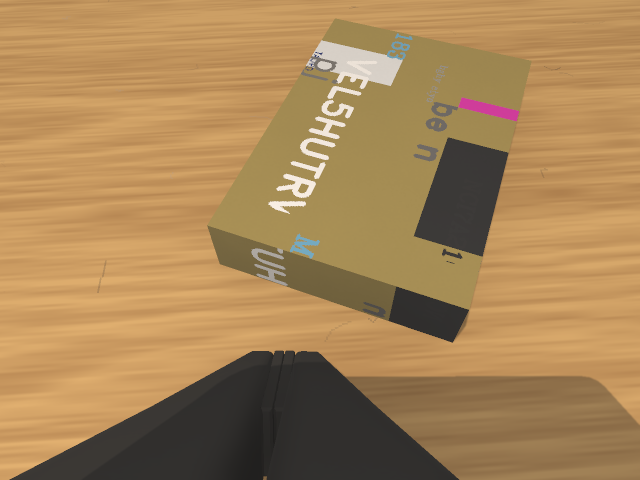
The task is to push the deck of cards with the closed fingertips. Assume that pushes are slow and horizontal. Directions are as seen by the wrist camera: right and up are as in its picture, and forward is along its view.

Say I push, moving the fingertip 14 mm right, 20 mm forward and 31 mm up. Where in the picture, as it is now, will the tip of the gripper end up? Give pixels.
(342, 246)

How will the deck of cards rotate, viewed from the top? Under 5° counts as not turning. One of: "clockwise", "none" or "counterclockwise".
none

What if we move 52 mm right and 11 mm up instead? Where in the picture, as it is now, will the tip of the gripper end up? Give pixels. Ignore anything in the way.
(508, 331)
